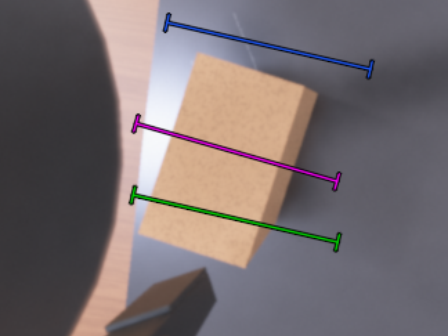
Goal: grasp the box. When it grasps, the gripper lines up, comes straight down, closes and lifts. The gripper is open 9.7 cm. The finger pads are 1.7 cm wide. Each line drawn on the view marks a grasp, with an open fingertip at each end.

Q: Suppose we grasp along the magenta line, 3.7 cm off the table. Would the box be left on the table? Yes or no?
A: No
